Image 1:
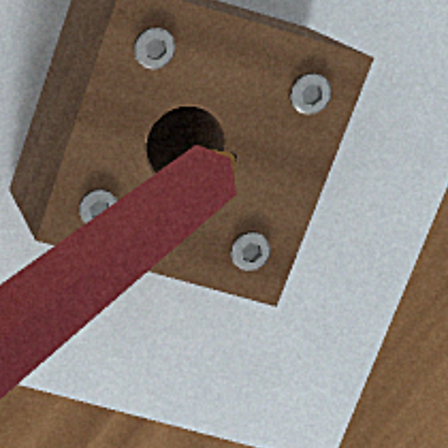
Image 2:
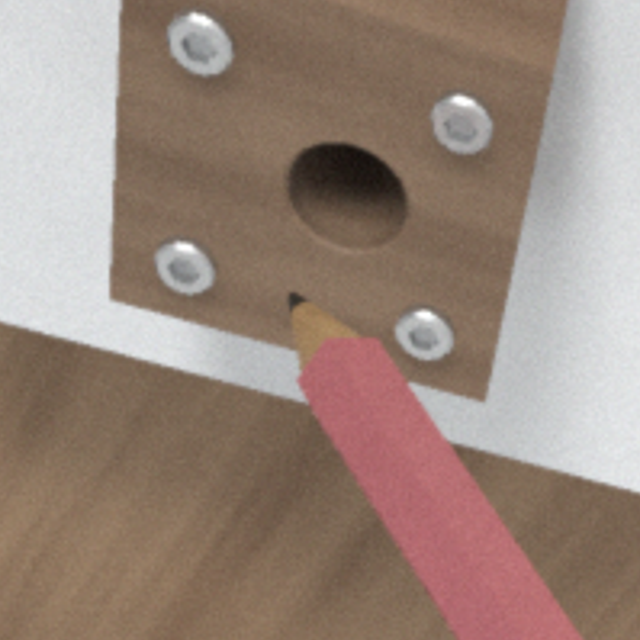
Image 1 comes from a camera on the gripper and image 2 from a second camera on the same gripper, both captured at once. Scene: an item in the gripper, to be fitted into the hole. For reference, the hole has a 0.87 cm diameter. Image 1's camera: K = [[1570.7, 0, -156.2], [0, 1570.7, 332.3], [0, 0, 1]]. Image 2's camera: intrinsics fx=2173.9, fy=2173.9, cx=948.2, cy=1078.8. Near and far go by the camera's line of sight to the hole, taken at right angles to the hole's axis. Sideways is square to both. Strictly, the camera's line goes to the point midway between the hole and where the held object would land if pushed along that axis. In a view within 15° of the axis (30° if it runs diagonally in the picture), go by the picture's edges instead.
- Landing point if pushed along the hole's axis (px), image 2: (317, 211)
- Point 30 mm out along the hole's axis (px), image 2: (273, 462)
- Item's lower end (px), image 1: (233, 156)
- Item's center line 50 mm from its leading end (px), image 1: (56, 295)
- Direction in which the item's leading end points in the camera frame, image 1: [0.48, -0.31, 0.82]
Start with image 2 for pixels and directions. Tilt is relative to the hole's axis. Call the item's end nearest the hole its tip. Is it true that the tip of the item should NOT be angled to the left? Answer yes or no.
yes
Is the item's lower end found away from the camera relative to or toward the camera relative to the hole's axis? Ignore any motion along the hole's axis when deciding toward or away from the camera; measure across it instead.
Away
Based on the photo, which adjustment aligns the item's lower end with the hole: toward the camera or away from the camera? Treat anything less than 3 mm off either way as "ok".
ok
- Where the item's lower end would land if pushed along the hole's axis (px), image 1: (208, 135)
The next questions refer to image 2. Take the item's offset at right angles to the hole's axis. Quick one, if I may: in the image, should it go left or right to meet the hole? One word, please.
right
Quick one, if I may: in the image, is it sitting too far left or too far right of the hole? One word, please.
left
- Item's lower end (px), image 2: (292, 296)
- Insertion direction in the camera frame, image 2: [0.00, -0.81, 0.58]
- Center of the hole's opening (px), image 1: (186, 145)
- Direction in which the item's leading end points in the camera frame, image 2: [-0.50, -0.71, 0.51]
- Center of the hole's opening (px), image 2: (347, 199)
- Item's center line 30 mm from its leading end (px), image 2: (452, 540)
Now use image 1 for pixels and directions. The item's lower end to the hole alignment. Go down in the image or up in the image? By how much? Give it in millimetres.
Down, 1.1 mm
